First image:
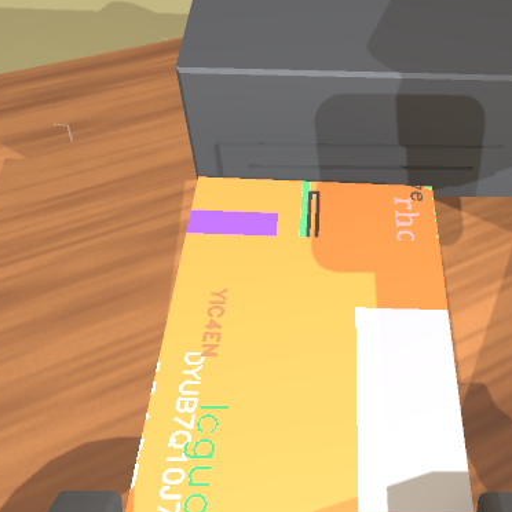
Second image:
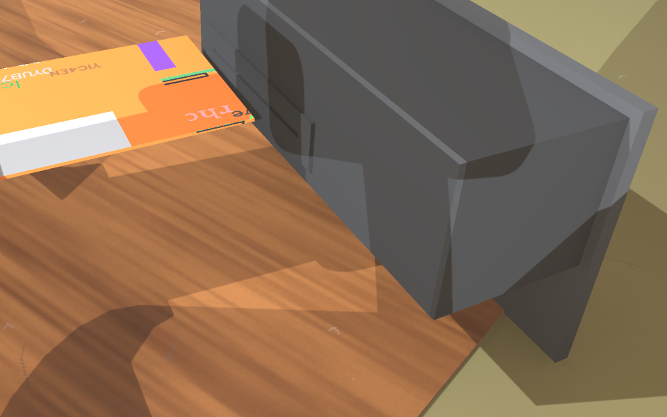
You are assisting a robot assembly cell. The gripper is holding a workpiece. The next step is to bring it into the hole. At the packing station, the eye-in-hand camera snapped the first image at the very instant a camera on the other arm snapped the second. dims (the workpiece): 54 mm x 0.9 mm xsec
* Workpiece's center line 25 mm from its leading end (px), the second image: (130, 92)
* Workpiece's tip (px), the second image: (218, 74)
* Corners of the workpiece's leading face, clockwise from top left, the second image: (189, 36), (253, 115), (253, 118), (189, 39)
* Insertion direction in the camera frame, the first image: [-0.07, -0.74, 0.67]

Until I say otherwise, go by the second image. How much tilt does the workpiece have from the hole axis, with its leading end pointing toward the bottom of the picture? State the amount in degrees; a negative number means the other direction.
-1
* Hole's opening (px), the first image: (363, 167)
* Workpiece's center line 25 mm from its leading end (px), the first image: (313, 276)
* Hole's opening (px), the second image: (251, 88)
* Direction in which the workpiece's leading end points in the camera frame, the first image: [-0.01, -0.78, 0.63]
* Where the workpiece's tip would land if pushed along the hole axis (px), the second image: (234, 71)
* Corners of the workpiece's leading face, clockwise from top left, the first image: (204, 176), (426, 185), (425, 188), (205, 179)
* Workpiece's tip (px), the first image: (316, 182)
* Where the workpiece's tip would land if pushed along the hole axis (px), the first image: (316, 166)
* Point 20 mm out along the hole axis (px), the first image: (370, 233)

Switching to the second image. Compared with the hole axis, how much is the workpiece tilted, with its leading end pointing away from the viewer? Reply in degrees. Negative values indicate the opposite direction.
-4

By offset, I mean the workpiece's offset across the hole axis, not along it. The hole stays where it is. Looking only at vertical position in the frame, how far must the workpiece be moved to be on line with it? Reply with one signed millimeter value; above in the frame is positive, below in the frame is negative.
-6 mm

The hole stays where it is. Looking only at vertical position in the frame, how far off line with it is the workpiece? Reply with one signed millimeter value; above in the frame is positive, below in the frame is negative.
+6 mm

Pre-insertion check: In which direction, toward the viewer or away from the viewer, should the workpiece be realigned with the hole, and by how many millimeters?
Toward the viewer, 10 mm

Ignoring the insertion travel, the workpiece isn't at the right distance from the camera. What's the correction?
Bring it closer to the camera.
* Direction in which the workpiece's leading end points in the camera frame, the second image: [0.89, -0.26, 0.37]
